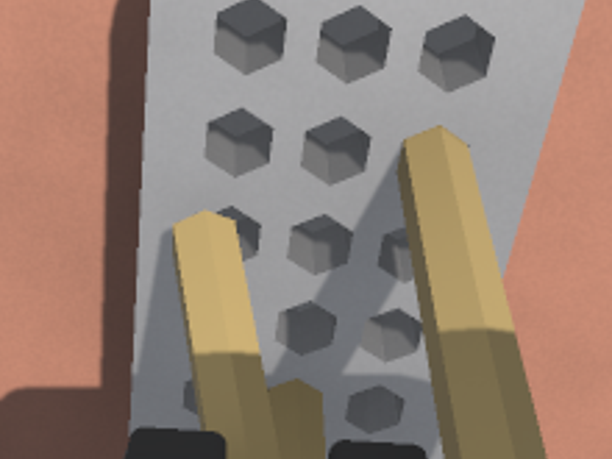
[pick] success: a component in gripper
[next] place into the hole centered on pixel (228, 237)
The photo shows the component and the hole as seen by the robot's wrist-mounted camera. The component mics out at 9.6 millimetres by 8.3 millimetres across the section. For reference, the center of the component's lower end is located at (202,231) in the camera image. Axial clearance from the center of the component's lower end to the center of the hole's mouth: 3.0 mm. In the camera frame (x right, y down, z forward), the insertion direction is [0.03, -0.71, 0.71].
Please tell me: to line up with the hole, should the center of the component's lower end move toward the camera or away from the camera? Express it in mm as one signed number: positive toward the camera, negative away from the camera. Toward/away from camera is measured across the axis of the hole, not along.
-3
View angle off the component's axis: 49°
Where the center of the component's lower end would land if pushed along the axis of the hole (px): (202,219)
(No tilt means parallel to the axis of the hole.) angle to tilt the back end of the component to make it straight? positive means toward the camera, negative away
+18°
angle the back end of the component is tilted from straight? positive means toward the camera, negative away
-18°
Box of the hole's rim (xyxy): [196, 207, 260, 266]
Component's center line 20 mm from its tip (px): (223,352)
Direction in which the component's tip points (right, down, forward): [-0.13, -0.88, 0.45]
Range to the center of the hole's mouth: 17.4 cm
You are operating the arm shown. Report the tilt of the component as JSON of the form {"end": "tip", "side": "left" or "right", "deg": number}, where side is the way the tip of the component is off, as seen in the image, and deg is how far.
{"end": "tip", "side": "left", "deg": 10}
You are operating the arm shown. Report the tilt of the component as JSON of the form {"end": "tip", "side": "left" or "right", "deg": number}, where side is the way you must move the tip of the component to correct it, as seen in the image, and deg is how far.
{"end": "tip", "side": "right", "deg": 10}
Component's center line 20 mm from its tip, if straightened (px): (197,317)
